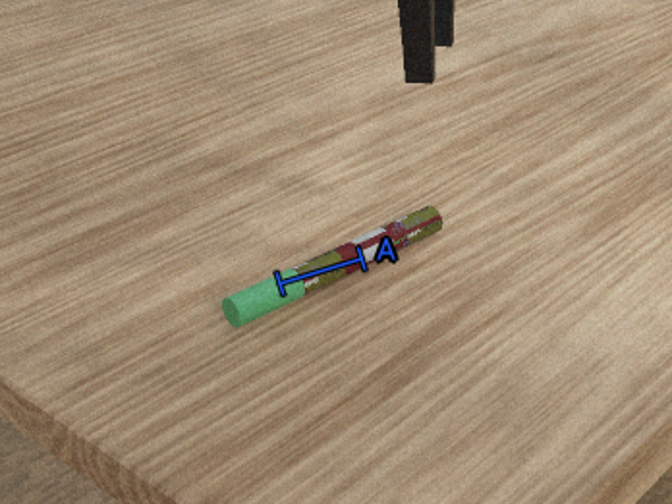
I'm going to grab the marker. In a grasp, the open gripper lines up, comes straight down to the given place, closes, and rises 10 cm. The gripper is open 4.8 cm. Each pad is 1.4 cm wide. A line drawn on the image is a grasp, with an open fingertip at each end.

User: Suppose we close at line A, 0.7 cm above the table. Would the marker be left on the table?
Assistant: Yes.
